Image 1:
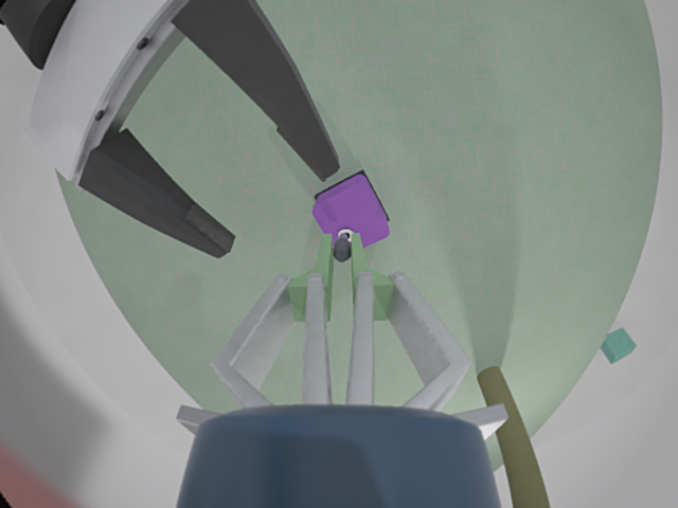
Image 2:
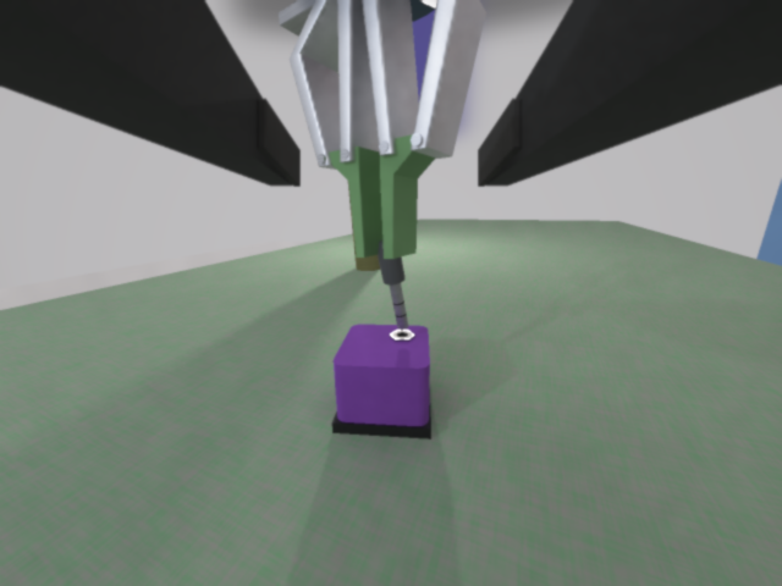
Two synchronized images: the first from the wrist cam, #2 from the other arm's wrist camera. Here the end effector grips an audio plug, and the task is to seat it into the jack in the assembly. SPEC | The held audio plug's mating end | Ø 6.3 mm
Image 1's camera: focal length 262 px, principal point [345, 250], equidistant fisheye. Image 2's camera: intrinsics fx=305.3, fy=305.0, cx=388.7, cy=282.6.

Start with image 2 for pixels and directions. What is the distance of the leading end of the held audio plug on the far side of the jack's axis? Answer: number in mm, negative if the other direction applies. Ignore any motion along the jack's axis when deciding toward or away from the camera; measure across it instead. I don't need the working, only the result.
-3

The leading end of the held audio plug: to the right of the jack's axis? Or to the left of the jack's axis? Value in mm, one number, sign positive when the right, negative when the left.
1

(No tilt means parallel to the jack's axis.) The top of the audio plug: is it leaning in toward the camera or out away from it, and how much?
In toward the camera, 9.3 degrees

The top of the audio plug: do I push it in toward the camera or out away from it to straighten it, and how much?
Out away from the camera, 9.3 degrees

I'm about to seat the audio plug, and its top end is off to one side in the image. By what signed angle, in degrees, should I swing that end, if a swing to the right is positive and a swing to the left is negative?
8.9°

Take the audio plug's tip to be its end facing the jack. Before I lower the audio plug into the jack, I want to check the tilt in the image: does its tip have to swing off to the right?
No

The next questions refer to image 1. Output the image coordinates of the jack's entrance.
[346, 235]

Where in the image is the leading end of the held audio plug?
[343, 236]

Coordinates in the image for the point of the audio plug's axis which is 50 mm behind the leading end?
[342, 255]

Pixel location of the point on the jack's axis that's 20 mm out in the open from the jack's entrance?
[344, 247]

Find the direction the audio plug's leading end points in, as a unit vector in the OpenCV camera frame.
[0.01, -0.28, 0.96]

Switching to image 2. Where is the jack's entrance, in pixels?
[402, 334]

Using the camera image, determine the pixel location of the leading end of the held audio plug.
[403, 328]

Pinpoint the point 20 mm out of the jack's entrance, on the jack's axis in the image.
[402, 301]

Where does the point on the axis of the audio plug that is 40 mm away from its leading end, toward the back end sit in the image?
[390, 262]

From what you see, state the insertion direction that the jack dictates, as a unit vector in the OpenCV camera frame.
[0.02, 0.96, 0.27]

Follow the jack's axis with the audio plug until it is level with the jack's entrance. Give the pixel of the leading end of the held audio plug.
[403, 336]

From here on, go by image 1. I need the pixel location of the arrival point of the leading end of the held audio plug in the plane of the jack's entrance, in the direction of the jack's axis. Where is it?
[343, 233]

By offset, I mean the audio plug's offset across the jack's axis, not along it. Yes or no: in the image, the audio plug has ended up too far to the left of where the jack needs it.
Yes
